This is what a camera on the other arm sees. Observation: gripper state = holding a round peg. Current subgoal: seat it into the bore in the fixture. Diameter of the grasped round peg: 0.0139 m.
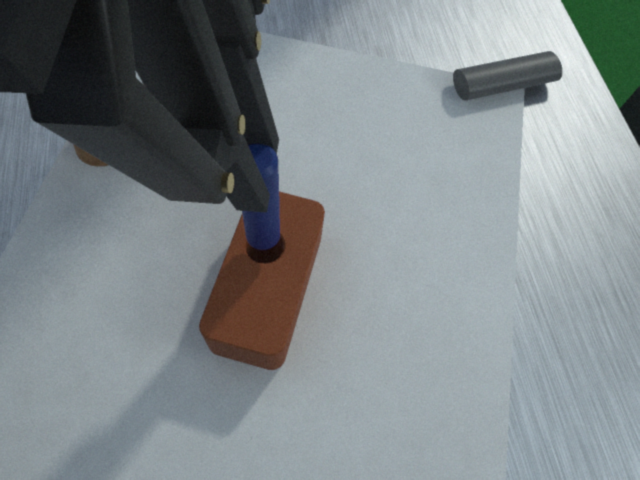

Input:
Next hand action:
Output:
It's lined up and straight, so push it straight in.

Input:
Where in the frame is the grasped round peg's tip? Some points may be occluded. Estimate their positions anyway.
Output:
[263, 236]

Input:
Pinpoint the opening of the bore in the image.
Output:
[264, 245]

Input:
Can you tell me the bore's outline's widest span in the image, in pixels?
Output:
39 px

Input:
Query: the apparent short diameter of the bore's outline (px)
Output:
34 px

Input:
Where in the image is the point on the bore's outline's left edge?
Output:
[245, 247]

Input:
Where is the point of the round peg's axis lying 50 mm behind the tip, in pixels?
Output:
[256, 166]

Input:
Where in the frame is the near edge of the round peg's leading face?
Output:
[264, 247]

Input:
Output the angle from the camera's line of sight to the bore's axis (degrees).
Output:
26.0°

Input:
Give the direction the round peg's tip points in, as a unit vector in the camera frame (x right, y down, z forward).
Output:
[-0.06, 0.44, 0.90]

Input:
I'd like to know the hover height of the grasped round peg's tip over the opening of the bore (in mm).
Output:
8.8 mm

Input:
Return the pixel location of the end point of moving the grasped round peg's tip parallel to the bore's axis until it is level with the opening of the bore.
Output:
[263, 245]

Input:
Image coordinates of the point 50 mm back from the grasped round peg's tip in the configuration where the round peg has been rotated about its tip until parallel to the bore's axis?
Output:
[257, 165]

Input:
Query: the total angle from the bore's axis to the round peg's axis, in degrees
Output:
0.4°
